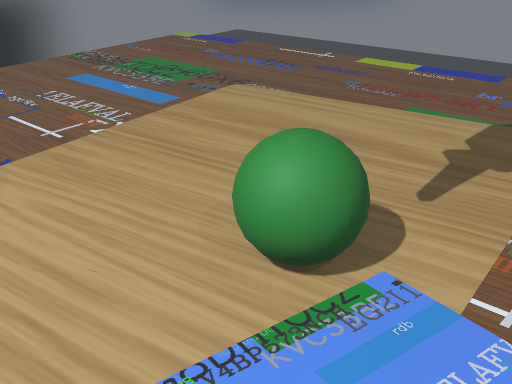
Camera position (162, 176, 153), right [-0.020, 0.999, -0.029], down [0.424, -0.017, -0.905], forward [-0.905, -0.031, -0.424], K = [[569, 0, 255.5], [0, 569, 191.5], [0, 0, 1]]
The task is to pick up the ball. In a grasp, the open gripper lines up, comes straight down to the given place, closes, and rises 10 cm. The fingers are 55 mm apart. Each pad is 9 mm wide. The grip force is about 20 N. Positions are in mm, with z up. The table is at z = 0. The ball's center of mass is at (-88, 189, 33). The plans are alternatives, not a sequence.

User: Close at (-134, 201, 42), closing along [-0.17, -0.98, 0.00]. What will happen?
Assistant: The fingers miss it, and close on air.

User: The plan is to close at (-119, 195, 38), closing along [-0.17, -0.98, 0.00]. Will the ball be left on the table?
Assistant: Yes.
